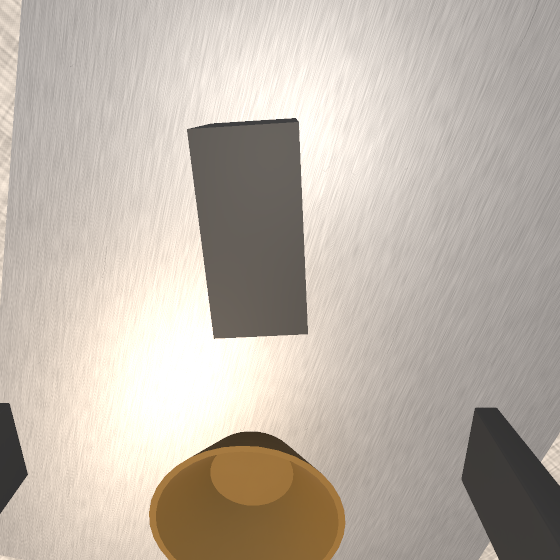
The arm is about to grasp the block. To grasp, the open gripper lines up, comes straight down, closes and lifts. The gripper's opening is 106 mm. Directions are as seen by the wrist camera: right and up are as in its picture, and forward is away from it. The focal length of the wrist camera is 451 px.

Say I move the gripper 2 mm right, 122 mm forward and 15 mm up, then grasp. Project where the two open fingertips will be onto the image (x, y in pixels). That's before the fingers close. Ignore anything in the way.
[161, 324] and [370, 326]

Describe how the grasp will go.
The fingers miss it, and close on air.

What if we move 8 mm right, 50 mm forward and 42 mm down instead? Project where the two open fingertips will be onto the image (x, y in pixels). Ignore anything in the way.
[124, 510] and [430, 514]
